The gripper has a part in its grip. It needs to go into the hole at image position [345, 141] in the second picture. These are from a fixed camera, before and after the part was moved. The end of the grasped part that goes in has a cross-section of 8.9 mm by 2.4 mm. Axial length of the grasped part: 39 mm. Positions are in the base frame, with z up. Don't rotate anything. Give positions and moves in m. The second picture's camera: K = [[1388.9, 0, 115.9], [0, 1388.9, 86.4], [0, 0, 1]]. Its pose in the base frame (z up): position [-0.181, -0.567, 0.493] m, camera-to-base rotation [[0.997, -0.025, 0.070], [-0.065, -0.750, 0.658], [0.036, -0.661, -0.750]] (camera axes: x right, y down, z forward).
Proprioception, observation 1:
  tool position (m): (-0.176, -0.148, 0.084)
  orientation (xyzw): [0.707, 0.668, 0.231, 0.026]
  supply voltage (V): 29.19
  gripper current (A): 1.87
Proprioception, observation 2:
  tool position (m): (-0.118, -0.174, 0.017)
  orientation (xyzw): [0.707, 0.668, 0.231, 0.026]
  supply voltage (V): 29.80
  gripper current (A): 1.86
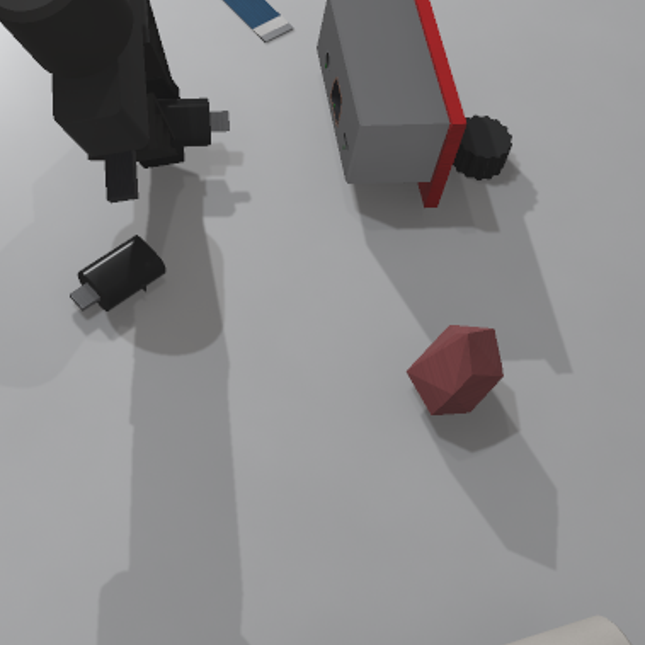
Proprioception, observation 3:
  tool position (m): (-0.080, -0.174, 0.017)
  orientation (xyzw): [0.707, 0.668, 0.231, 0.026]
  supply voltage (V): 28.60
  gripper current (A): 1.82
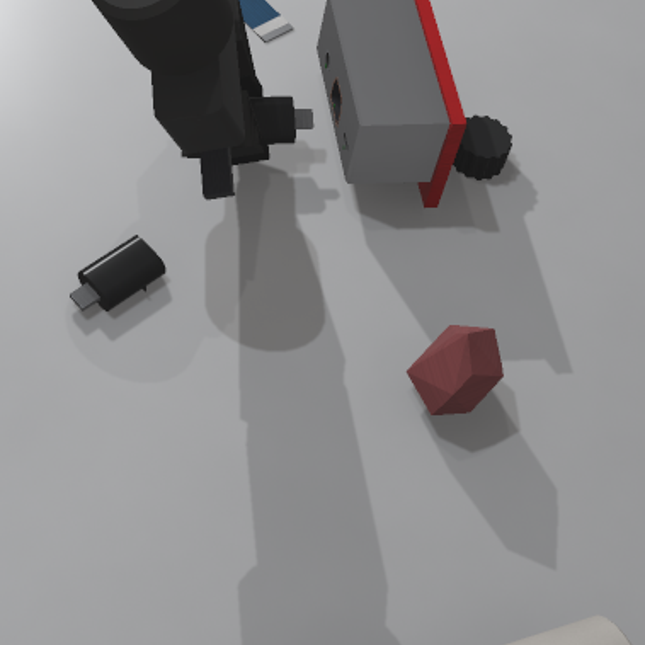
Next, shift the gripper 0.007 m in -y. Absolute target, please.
(-0.080, -0.181, 0.017)

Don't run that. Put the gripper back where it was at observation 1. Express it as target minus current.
(-0.096, 0.026, 0.067)
